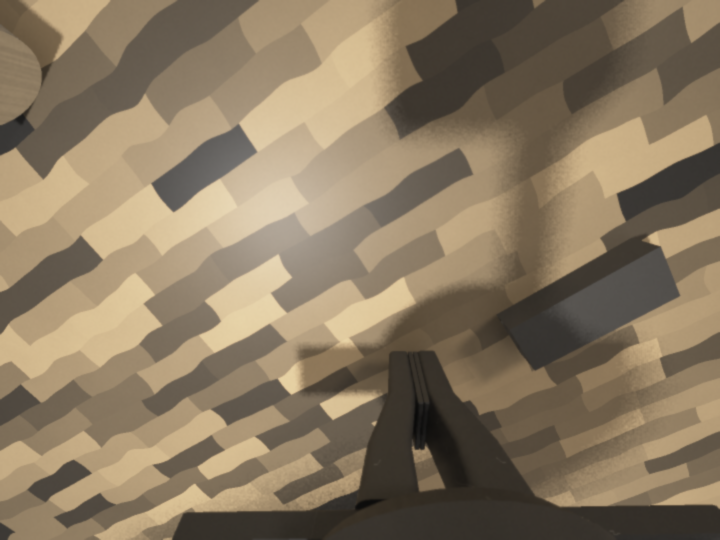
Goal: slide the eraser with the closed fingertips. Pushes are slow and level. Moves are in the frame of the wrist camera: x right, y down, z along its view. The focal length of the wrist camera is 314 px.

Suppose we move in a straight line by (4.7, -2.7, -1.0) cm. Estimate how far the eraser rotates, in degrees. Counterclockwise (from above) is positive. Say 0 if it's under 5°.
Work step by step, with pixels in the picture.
The push goes from (411, 373) to (550, 304).
In the picture, it goes mostly right.
The center of mass is at (582, 305).
The push's line passes above the center of mass.
Pushing right, above the center of mass, turns it clockwise.
Answer: -22
